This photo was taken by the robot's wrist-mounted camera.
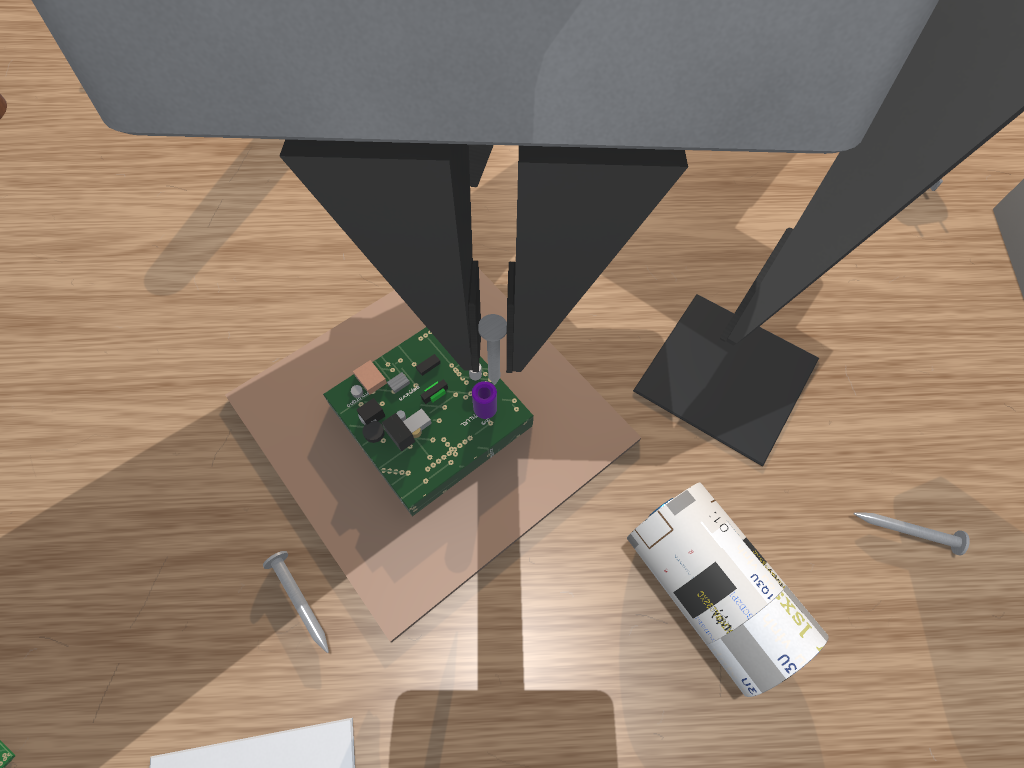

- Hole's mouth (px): [484, 391]
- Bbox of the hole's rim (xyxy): [477, 386, 490, 397]
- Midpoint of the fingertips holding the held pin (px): [493, 351]
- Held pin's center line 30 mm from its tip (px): [493, 341]
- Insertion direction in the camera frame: [-0.01, 0.45, 0.89]
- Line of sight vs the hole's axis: 25.9°
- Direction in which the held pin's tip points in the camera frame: [-0.01, 0.45, 0.89]
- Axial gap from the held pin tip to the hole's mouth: 7 mm
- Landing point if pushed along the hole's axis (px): [494, 392]
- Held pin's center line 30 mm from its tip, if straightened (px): [493, 341]
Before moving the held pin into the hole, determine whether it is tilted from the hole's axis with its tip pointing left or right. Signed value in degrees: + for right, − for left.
0.0
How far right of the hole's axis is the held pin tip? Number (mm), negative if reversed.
4
